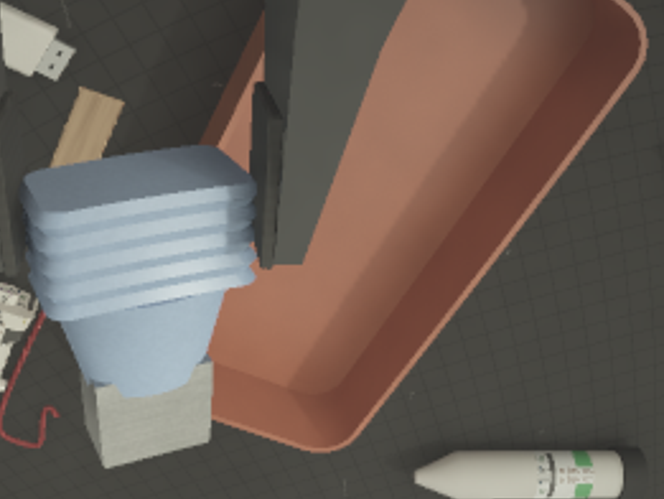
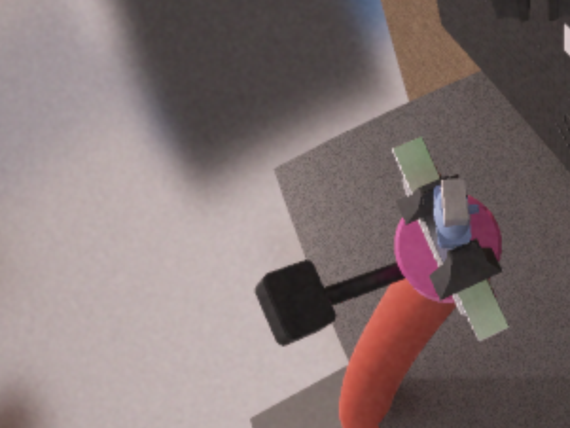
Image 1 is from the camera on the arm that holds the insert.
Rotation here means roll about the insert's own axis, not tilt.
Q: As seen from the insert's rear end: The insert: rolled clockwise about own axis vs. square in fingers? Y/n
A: No
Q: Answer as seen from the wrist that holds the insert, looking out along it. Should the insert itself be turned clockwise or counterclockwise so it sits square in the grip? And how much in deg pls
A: Clockwise, 19°
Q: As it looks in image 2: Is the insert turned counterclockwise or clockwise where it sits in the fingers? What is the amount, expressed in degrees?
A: Clockwise, 19°
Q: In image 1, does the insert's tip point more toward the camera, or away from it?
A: Away
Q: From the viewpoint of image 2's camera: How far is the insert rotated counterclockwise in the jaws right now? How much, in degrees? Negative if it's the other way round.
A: -19
